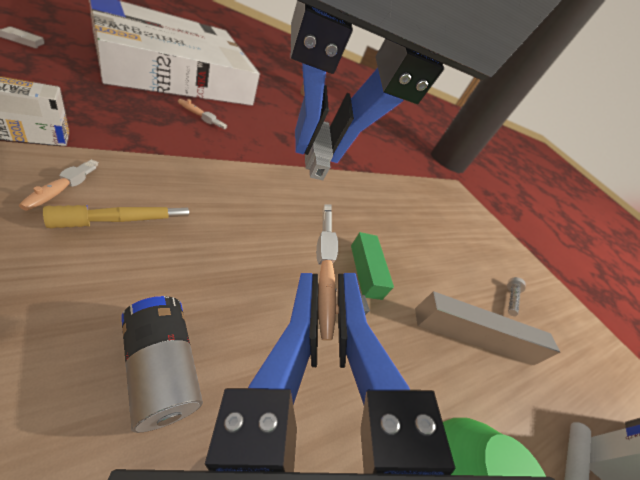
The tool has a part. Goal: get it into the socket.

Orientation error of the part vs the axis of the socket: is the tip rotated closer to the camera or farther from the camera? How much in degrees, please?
7.3° closer
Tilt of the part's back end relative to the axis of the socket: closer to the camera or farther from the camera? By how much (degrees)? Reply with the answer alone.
7.3° farther
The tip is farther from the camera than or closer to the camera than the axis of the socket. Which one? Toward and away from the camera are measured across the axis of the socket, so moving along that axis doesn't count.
Closer
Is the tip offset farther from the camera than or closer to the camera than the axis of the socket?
Closer
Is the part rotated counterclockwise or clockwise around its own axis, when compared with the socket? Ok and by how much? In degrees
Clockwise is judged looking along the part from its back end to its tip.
Can't tell exactly from this view: probably between 13.0° clockwise and 20.0° counterclockwise. A closer look or another angle would help.
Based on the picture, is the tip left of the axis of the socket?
No
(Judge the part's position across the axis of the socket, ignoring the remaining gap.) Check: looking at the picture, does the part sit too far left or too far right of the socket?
Too far right
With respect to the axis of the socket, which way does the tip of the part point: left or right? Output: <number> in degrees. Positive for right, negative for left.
+4.6
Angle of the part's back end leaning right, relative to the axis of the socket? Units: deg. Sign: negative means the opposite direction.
-4.6
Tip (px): [326, 206]
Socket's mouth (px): [319, 172]
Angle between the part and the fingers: 27.2°
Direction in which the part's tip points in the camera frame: [0.01, -0.91, 0.42]
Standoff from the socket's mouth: 22.7 mm
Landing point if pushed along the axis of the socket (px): [323, 170]
